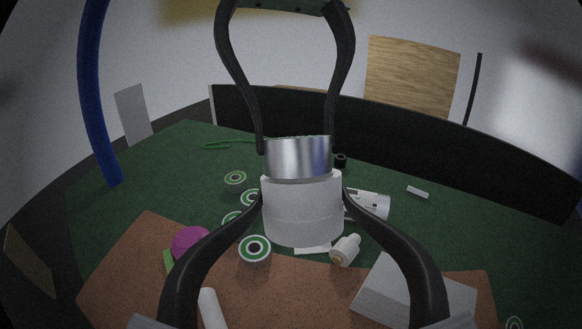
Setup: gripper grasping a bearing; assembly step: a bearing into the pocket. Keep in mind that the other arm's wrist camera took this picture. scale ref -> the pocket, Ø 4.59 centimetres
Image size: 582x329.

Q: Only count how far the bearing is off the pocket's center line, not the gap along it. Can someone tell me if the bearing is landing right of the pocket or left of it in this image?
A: It's landing left of it.

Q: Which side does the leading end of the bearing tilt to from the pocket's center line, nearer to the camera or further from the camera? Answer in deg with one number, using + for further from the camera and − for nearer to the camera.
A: 0

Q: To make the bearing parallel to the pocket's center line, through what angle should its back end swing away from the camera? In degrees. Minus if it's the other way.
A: 0

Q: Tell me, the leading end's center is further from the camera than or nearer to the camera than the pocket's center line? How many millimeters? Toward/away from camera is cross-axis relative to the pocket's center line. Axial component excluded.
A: Unclear from this view: probably between 13.0 mm nearer and 2.0 mm further. A closer look or another angle would help.
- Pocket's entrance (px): [300, 173]
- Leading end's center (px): [298, 170]
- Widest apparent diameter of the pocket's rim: 65 px
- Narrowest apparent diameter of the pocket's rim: 14 px
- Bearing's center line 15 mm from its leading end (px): [296, 148]
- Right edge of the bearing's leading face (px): [331, 168]
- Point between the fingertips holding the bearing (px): [297, 151]
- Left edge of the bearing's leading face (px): [264, 172]
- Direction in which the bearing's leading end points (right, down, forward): [0.06, 0.98, 0.18]
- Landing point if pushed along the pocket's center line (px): [298, 177]
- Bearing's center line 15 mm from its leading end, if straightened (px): [296, 148]
